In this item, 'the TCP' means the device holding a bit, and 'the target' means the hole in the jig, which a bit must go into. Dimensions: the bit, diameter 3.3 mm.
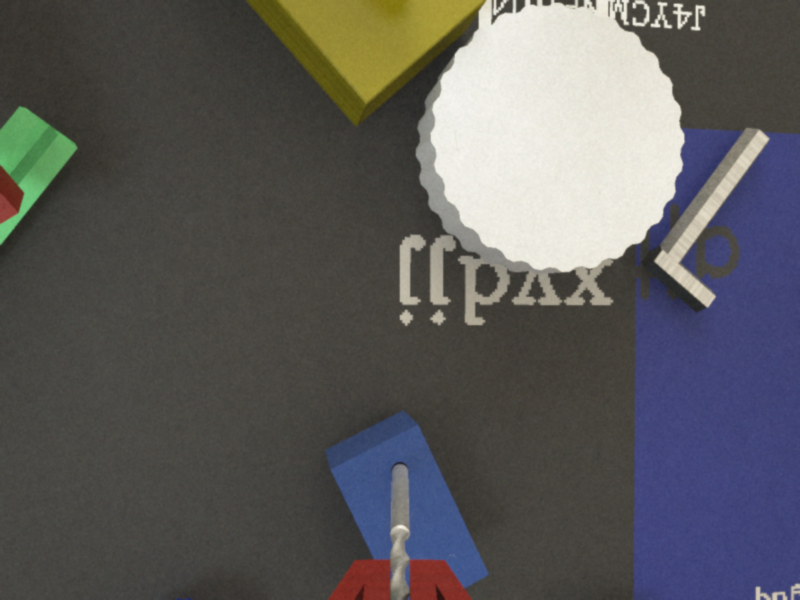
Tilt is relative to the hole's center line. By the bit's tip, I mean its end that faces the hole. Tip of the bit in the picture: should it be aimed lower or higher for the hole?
lower

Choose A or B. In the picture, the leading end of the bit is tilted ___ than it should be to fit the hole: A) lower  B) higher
B

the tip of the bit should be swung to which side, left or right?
left

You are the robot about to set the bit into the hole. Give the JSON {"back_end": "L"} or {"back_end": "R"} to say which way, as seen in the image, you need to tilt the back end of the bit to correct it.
{"back_end": "R"}
